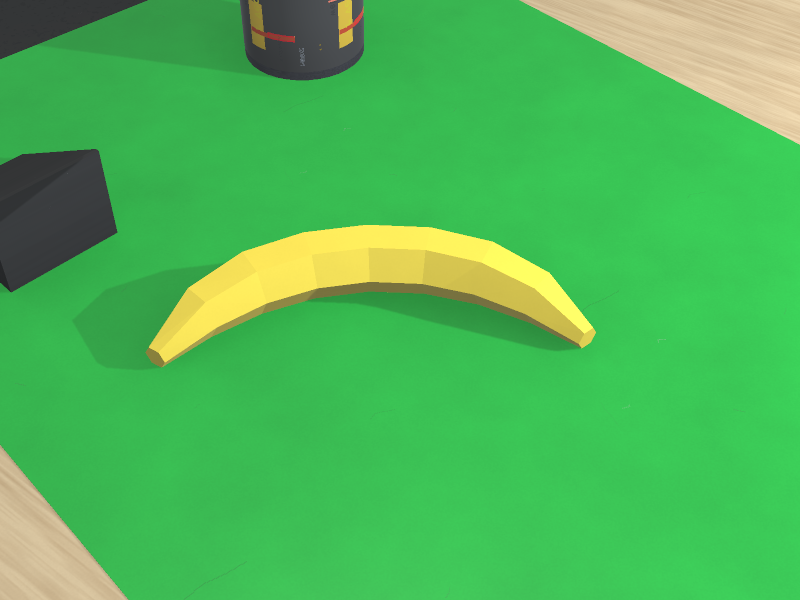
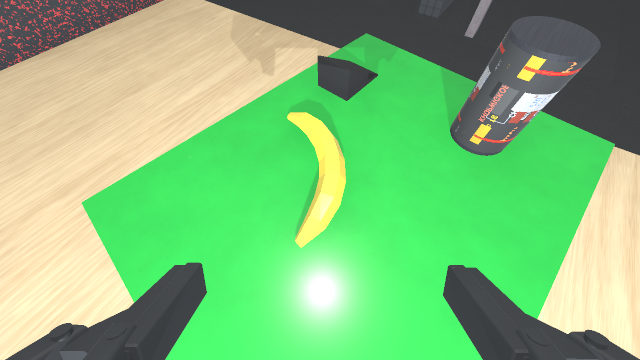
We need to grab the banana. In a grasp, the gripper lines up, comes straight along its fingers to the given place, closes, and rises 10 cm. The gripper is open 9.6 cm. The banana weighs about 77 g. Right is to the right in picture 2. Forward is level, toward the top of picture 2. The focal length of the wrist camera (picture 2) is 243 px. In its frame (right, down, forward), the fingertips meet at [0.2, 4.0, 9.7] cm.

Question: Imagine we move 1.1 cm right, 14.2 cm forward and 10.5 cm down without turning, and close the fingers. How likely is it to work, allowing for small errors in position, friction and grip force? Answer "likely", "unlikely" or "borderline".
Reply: borderline
